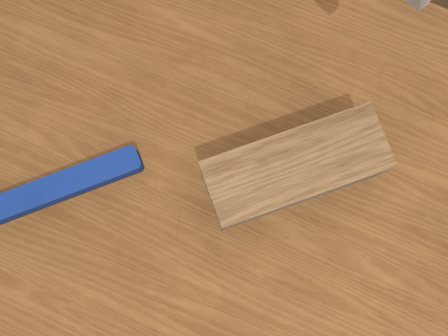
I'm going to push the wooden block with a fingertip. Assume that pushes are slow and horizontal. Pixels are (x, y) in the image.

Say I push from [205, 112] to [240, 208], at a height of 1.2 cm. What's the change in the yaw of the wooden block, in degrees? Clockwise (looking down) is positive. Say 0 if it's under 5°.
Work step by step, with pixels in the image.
In the image, it goes mostly down.
The center of mass is at [292, 169].
The push's line passes left of the center of mass.
Pushing down, left of the center of mass, turns it counterclockwise.
Answer: -28
